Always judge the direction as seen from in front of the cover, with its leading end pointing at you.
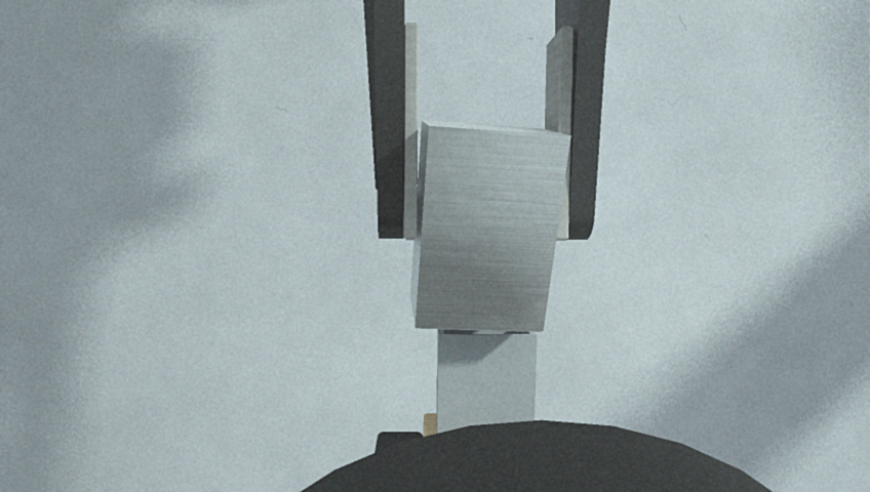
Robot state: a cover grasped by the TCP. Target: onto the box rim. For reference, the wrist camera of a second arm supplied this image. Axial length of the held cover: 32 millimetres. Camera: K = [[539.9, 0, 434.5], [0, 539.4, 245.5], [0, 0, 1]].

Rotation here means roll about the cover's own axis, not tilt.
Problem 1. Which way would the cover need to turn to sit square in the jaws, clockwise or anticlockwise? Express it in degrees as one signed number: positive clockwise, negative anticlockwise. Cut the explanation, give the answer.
-3
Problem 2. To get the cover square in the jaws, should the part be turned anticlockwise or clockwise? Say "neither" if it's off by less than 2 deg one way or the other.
anticlockwise
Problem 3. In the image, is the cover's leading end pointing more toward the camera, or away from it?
away
